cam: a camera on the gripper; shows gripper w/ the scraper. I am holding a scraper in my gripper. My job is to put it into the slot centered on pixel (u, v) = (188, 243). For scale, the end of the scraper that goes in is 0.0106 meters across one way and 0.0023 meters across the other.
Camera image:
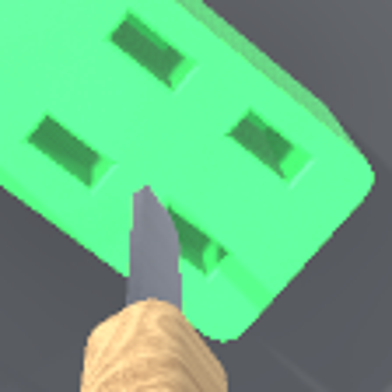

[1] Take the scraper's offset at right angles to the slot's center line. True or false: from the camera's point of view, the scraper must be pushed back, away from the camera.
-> True
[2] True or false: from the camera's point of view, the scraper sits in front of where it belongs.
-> True
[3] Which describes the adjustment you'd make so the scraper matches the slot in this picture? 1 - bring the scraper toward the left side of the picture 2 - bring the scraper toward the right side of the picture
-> 2
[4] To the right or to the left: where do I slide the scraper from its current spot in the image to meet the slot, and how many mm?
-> To the right, 5 mm
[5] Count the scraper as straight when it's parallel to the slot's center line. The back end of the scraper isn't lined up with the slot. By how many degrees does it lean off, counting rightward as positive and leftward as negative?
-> -2°
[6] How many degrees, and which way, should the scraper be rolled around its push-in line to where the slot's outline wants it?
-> 16° counterclockwise.
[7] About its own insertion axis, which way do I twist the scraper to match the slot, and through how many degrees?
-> Counterclockwise, through 16 degrees.
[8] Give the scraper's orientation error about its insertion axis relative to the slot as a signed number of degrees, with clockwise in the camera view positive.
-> 16°
